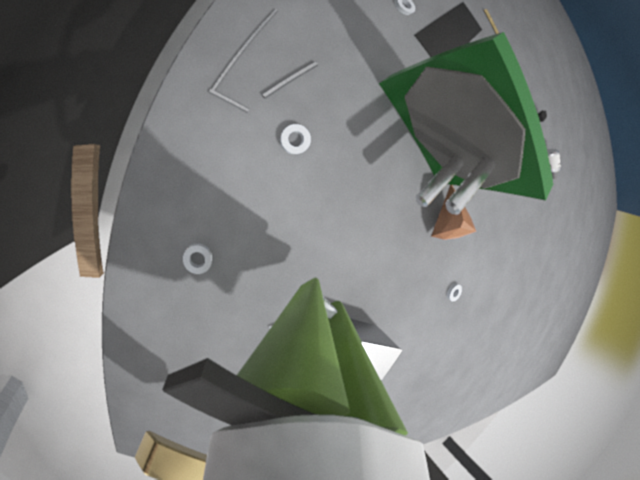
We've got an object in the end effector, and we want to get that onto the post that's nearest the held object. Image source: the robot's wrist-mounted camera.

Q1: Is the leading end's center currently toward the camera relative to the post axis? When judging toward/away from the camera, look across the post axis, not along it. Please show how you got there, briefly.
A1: Leading end at (325, 299), post at (419, 202)
Gap along the axis ≈ 78.9 mm
Pushed straight on, it lands at (422, 201)
Its miss has a component of 3.2 px toward the camera
Scale that way ≈ 0.74 px/mm
Offset = 3.2 / 0.74 = 4.3 mm
Final answer: yes
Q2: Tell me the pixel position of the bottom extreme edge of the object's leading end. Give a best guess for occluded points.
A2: (337, 311)
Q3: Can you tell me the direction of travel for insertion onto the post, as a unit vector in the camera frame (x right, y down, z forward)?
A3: [0.72, -0.69, 0.08]
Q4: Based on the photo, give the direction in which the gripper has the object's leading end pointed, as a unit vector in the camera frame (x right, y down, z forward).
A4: [0.72, -0.69, 0.08]
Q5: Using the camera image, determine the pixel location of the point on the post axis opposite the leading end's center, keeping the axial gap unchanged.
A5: (325, 298)
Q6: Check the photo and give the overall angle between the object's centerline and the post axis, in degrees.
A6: 0
